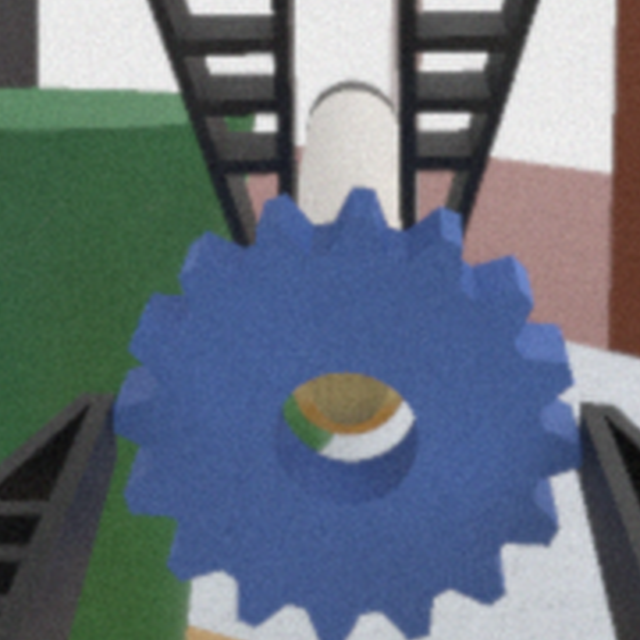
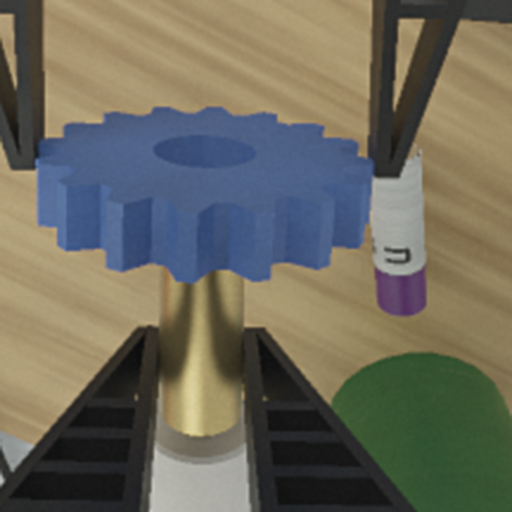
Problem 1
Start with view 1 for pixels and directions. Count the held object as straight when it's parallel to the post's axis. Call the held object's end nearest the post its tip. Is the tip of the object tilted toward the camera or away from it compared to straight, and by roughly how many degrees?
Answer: Toward the camera, 5°
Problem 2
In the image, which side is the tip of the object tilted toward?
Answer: Right
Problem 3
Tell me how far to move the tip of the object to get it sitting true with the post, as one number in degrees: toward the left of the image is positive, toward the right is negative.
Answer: 2°
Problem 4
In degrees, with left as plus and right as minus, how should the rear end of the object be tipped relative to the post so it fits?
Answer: -2°
